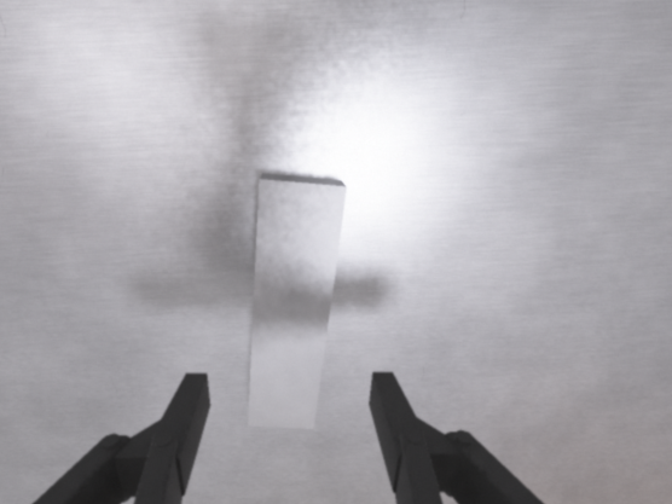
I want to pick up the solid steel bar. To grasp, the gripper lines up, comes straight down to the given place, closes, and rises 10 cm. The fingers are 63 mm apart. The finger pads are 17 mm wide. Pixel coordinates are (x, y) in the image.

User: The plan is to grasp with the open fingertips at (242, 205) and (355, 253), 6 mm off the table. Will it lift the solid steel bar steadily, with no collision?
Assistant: No.
